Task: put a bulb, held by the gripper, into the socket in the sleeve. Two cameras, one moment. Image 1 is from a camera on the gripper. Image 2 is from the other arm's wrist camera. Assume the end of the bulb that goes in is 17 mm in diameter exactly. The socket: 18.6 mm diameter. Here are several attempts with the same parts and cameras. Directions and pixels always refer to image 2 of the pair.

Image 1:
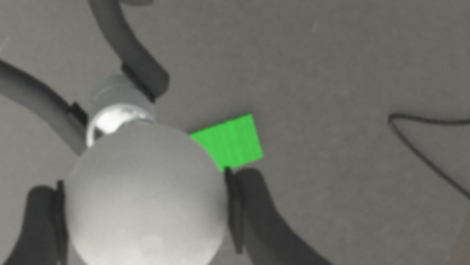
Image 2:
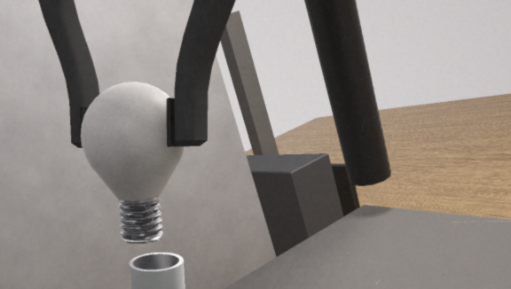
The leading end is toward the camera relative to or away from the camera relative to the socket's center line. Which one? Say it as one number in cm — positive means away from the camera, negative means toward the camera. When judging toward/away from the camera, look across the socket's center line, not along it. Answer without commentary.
0.12
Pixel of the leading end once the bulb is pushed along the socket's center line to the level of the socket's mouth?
(143, 261)

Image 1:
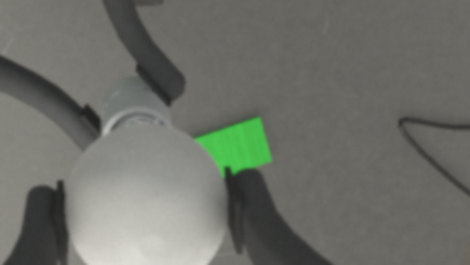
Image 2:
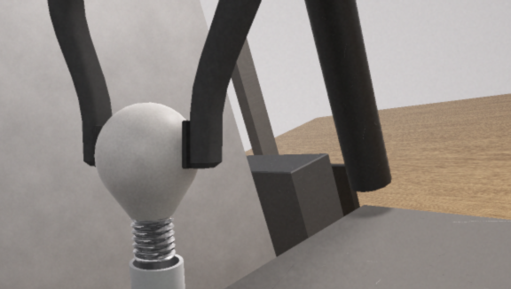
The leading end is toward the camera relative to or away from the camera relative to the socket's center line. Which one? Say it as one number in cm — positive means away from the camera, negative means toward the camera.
-0.05
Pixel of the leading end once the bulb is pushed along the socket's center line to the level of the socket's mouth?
(154, 261)

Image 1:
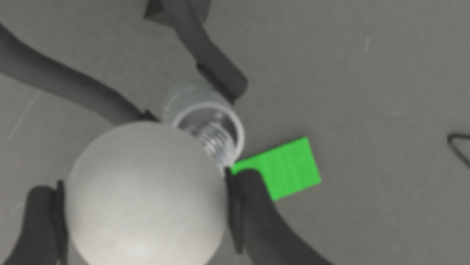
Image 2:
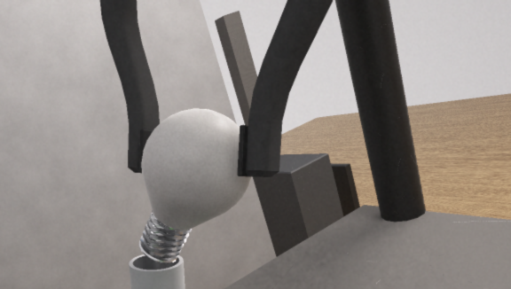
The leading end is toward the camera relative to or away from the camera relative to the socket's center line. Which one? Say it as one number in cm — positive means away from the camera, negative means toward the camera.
0.14
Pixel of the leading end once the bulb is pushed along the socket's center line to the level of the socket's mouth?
(158, 260)

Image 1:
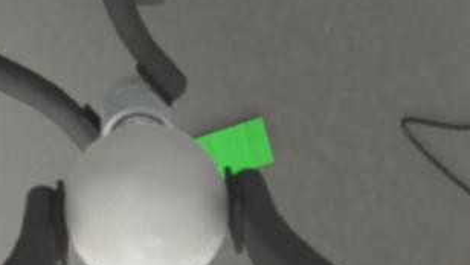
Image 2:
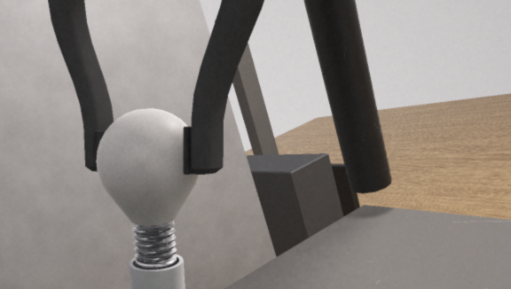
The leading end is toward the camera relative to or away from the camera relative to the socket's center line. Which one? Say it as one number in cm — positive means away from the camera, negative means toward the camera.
0.00
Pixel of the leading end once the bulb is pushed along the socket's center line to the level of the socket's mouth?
(156, 261)
